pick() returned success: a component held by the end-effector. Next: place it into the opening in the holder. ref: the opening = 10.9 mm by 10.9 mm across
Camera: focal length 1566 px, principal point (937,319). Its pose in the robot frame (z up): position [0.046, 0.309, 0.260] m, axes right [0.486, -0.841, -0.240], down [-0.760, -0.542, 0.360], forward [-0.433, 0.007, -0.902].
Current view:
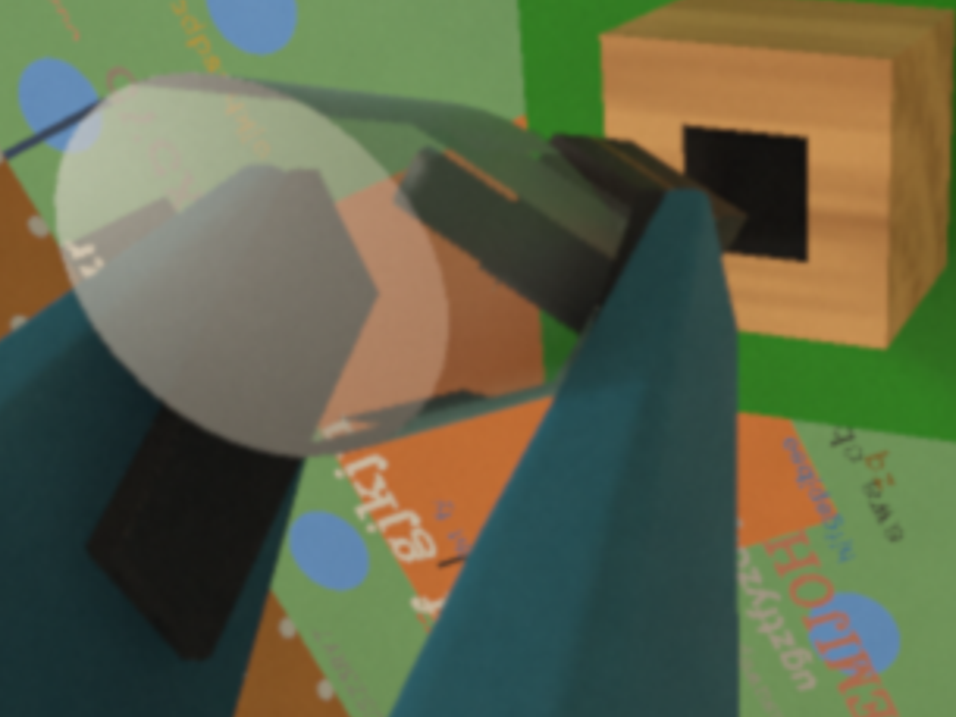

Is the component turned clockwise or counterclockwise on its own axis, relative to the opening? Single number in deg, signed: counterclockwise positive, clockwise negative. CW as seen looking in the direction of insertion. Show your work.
Across its tip, its midline runs from (623,294) to (689,180)
Matched to the opening, that would run from (651,305) to (661,170)
So it's rolled about 26° clockwise
Final answer: -26

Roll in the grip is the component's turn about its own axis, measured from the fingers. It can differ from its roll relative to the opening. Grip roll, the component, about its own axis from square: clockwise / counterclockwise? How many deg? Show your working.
Across its tip, its midline runs from (623,294) to (689,180)
Square in the fingers, that would run from (653,305) to (659,170)
So it's rolled about 29° clockwise
Final answer: 29° clockwise

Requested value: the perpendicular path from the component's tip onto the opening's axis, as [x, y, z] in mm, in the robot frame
[-2.1, -0.9, 0.0]

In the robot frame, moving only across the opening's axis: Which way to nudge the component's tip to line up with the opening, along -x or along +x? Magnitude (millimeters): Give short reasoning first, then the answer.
Move right ≈ -0.2 mm, along [0.50, -0.87, 0.00]
Move toward the bottom of the picture ≈ 2.3 mm, along [-0.87, -0.50, 0.00]
x: -0.2 × 0.5 + 2.3 × -0.87 = -2.1 mm
Final answer: 2.1 mm -x

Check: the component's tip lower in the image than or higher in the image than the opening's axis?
Higher

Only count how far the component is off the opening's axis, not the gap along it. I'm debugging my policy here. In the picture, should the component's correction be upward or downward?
Downward

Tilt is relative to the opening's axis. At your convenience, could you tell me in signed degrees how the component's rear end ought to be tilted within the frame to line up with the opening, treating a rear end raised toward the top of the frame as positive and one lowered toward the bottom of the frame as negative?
-17°

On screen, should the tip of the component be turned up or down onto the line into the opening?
up

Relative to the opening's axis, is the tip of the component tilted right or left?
Left

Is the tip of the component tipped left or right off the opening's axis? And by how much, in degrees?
2° left

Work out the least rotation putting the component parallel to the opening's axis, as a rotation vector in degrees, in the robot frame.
[7, -15, 0]

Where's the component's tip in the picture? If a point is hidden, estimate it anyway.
(656,238)

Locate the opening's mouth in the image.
(745,194)

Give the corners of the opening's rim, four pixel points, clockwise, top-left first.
(681,123), (808,136), (808,263), (685,249)

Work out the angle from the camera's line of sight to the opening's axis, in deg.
27

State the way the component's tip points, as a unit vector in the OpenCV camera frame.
[0.20, -0.08, 0.98]

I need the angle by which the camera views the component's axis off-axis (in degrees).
22

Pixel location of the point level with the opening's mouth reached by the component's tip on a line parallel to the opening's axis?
(746,167)
